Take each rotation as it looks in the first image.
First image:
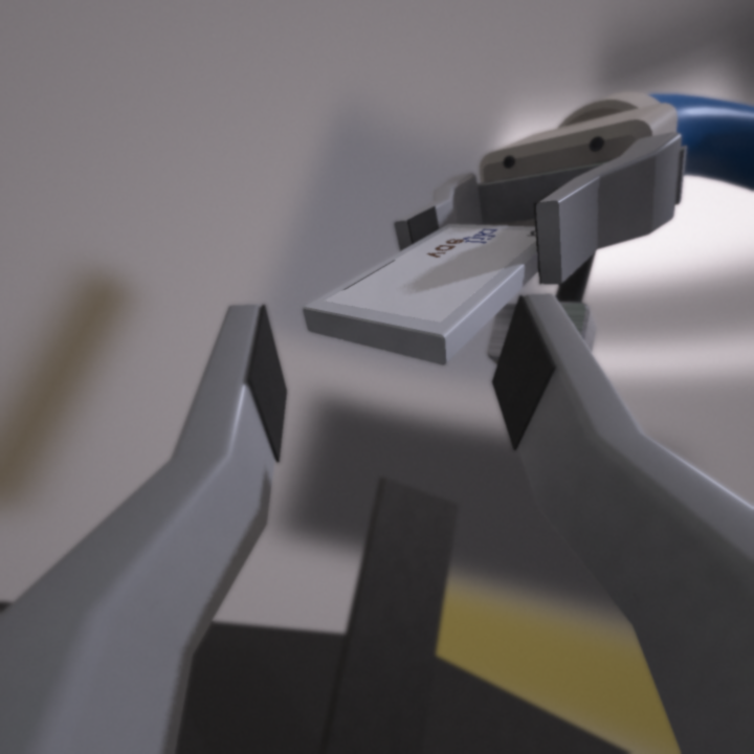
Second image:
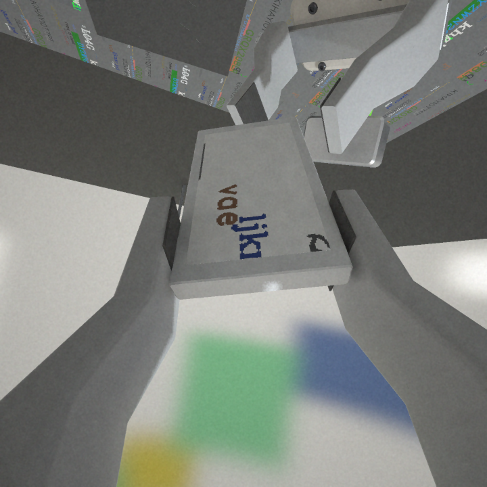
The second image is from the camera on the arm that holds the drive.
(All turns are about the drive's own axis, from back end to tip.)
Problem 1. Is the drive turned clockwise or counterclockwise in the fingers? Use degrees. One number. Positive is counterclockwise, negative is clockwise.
-8
